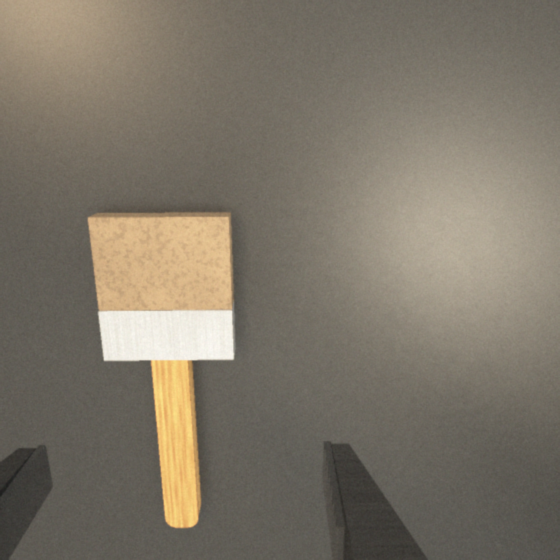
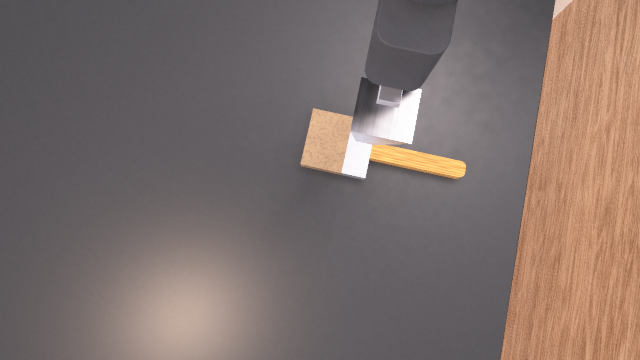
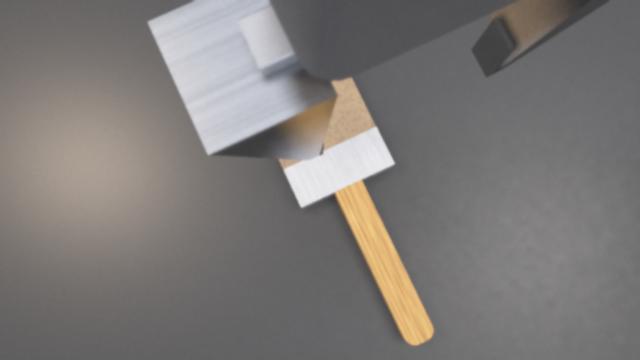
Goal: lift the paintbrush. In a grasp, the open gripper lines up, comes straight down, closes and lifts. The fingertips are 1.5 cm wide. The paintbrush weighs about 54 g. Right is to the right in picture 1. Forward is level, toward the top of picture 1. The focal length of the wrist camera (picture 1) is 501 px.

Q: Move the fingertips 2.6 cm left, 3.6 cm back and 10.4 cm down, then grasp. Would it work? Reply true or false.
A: true
